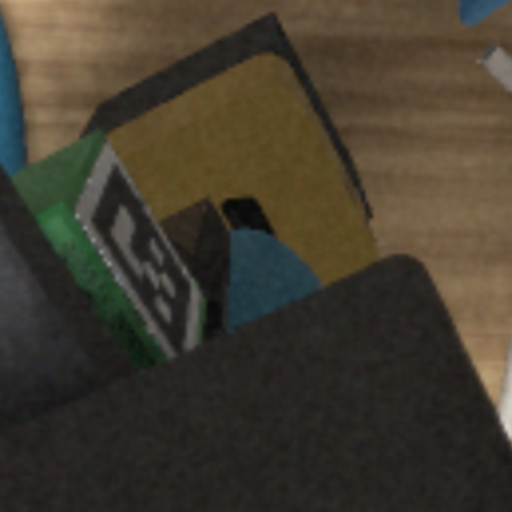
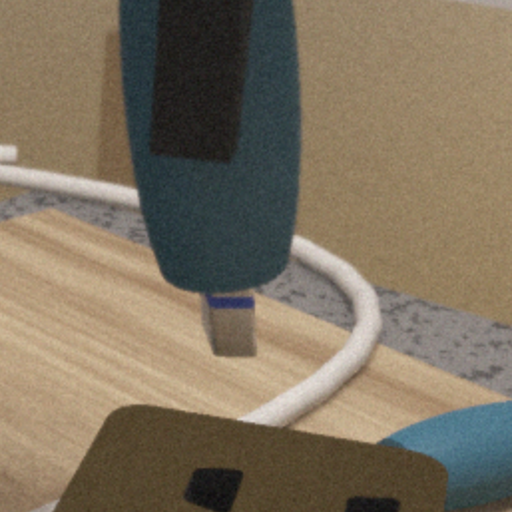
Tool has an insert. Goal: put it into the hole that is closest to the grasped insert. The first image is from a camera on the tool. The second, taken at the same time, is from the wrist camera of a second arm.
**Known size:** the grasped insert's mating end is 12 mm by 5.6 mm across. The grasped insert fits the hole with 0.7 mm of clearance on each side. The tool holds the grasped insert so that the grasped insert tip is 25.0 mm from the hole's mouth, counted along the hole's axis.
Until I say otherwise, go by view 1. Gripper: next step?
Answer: Tilt the insert's back end 3° left and 11° farther from the camera, pivoting on its tip. Twist it 21° clockwise, as seen from its back end. Move the insert 1.9 mm right and 3.1 mm farther from the camera. Then guide it straight in.
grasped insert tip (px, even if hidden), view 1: (239, 265)
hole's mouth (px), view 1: (250, 224)
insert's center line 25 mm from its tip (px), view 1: (247, 307)
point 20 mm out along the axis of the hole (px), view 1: (251, 268)
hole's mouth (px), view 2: (212, 487)
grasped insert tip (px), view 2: (228, 338)
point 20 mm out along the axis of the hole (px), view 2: (227, 361)
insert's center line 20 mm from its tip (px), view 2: (218, 203)
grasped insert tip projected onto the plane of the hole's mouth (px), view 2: (209, 500)
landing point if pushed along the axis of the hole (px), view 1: (240, 209)
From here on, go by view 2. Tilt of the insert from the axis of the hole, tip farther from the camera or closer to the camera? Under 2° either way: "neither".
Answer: farther
